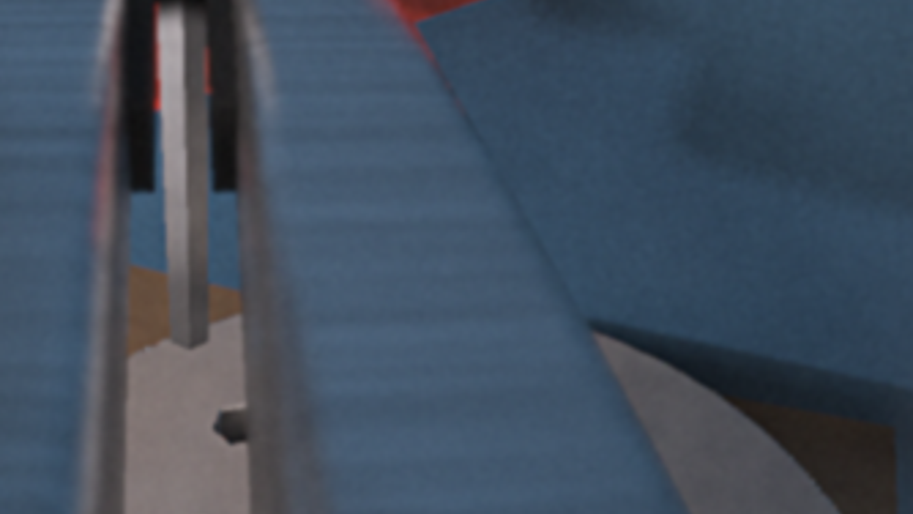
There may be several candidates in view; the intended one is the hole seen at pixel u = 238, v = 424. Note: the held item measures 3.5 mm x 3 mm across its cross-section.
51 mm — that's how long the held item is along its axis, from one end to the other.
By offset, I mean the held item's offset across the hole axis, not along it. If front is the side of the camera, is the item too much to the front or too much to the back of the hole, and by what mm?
Too much to the back, 3.5 mm.
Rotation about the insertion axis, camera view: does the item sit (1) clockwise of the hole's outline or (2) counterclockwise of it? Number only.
2
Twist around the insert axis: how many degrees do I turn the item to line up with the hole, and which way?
18.9°, clockwise
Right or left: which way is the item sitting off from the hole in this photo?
left
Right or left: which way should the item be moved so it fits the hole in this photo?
right
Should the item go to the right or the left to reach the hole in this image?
The right
